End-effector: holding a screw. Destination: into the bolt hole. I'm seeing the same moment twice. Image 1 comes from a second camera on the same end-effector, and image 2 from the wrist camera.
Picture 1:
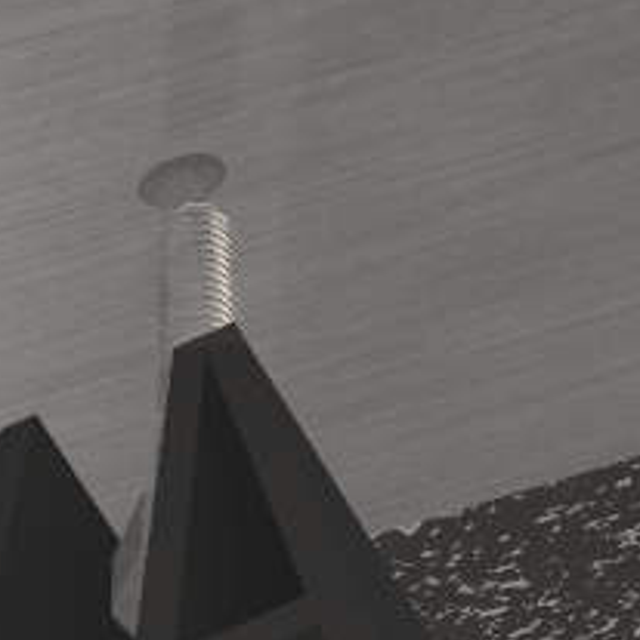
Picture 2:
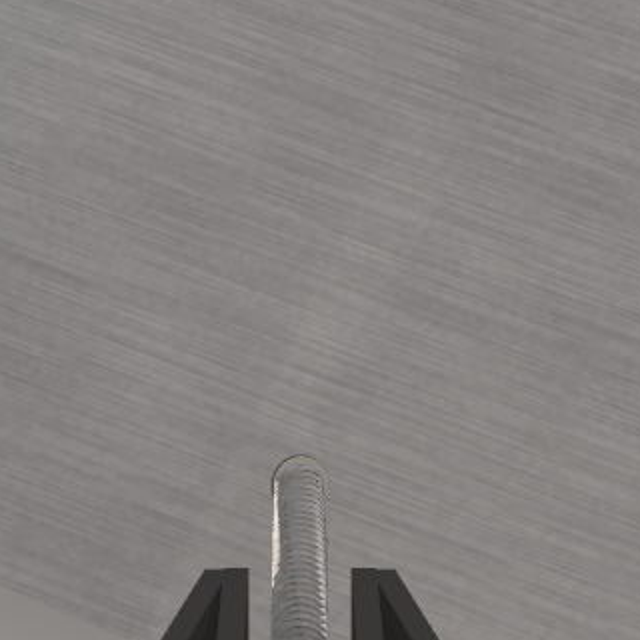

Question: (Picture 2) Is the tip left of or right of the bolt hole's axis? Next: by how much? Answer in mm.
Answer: 0 mm
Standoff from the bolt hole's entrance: 3 mm
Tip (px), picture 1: [198, 233]
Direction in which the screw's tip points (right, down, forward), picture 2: [0.00, -0.30, 0.95]
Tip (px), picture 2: [299, 484]
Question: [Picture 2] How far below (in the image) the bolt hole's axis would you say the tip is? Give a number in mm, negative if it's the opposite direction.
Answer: 0
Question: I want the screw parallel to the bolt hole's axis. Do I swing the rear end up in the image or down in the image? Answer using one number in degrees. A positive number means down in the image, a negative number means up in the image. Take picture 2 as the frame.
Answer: -31
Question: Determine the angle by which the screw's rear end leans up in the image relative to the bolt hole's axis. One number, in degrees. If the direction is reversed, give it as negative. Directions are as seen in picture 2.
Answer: -31
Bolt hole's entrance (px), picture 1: [182, 181]
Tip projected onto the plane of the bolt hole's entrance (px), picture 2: [300, 484]
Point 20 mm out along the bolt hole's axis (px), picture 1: [293, 542]
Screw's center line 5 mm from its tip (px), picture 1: [198, 287]
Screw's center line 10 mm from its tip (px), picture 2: [299, 558]
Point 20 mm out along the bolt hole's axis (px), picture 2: [296, 485]
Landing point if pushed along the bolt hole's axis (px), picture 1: [182, 181]
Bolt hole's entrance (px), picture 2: [300, 484]
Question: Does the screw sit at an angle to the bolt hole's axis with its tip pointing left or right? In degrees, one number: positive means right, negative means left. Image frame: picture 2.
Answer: -1
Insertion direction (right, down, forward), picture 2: [0.01, 0.23, 0.97]
